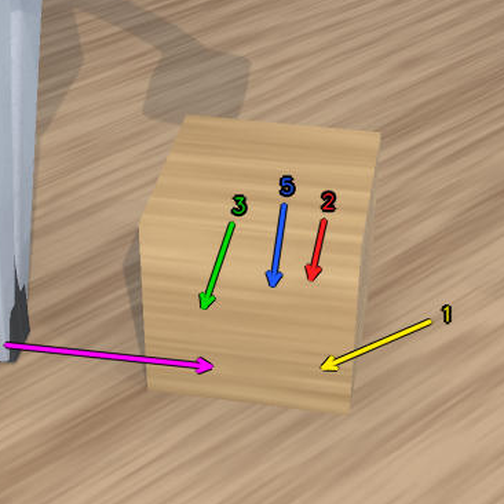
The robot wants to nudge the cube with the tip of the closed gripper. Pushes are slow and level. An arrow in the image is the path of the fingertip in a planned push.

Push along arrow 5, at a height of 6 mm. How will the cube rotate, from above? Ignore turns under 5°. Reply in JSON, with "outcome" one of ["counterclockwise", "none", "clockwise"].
{"outcome": "none"}
